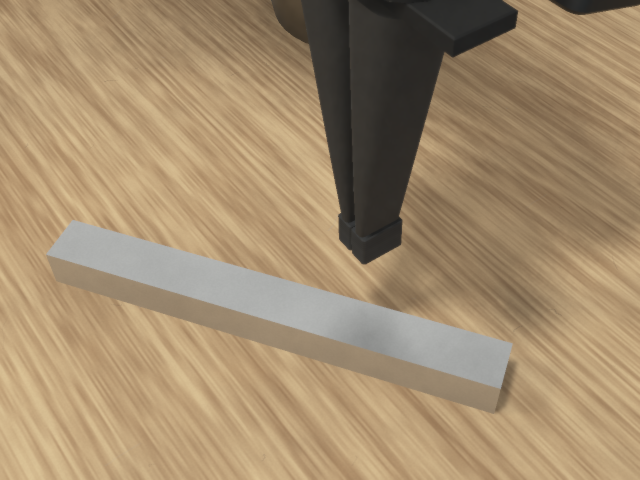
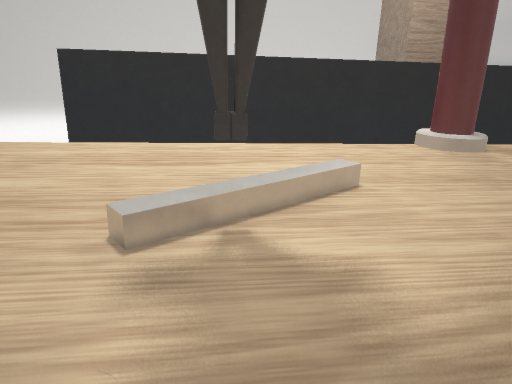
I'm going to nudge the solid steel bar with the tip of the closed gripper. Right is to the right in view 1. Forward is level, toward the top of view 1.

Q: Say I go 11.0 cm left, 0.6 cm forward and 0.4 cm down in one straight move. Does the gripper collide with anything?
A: No.
